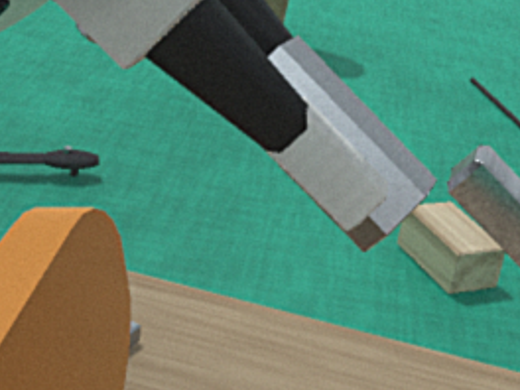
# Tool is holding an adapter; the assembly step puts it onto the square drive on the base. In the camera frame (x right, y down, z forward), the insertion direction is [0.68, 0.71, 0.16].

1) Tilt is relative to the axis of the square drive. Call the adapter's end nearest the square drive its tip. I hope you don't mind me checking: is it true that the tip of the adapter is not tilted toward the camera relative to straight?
No
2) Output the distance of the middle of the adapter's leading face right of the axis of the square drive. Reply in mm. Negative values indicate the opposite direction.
-15.4
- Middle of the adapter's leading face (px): (401, 216)
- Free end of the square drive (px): (463, 163)
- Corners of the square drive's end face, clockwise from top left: (451, 168), (480, 143), (476, 158), (446, 183)
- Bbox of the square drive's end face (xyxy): [446, 143, 480, 183]
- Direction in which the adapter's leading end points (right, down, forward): [0.69, 0.72, 0.05]
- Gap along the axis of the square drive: 1.1 mm
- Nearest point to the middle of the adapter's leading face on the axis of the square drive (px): (459, 159)
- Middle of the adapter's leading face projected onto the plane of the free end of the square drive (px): (405, 220)
